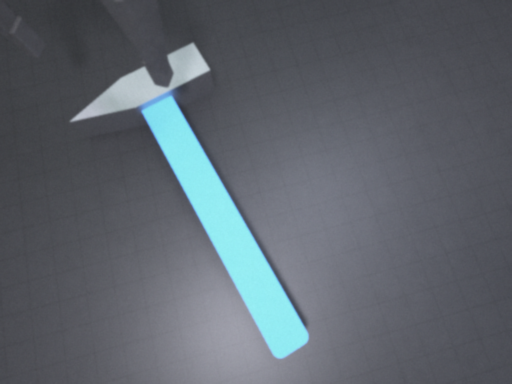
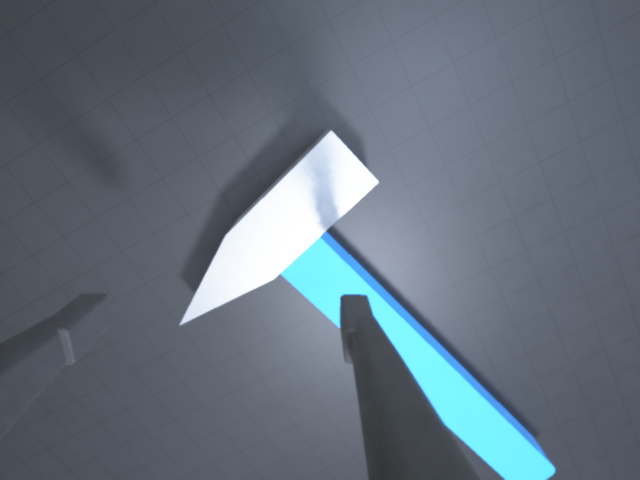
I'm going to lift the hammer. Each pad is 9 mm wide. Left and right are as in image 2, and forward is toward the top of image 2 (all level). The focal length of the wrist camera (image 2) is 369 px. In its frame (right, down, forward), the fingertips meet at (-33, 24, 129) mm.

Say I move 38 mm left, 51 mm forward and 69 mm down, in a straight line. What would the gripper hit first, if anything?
The hammer

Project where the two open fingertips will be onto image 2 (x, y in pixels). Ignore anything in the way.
(85, 142) and (252, 144)

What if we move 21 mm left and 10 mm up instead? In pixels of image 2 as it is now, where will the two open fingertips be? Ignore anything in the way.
(26, 325) and (275, 325)

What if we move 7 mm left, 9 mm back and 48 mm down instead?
(152, 275) and (318, 276)
